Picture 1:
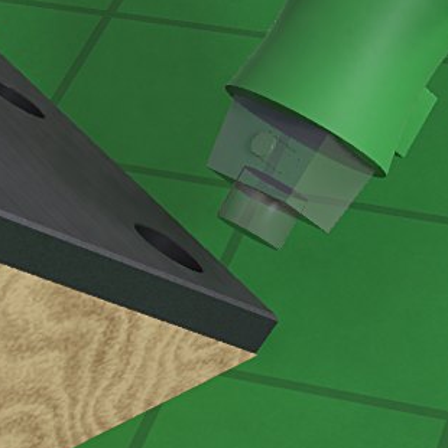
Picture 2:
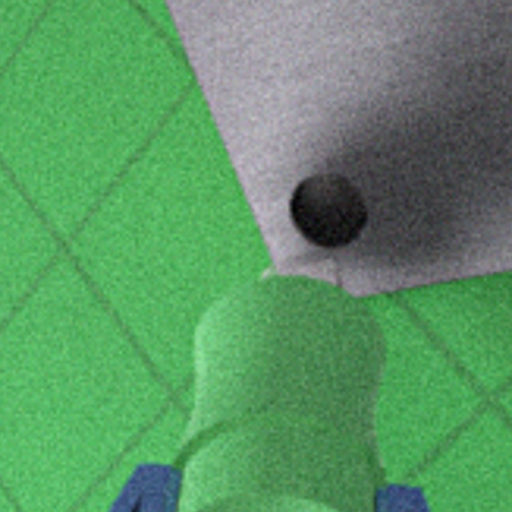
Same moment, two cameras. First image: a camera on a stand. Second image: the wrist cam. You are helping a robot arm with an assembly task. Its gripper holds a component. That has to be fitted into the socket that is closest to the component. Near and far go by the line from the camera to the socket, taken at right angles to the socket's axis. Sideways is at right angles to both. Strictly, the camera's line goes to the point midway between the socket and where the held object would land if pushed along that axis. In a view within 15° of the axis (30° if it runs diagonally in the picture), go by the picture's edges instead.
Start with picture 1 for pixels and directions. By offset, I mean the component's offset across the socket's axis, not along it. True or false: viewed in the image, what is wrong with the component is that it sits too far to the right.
True

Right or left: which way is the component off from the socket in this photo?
It's off to the right.

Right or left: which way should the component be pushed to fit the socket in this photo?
It should be pushed to the left.

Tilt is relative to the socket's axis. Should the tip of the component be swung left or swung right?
It should be swung left.

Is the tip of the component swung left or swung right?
It's swung right.

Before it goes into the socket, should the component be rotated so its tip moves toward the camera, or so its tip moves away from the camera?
It should be rotated so its tip moves away from the camera.
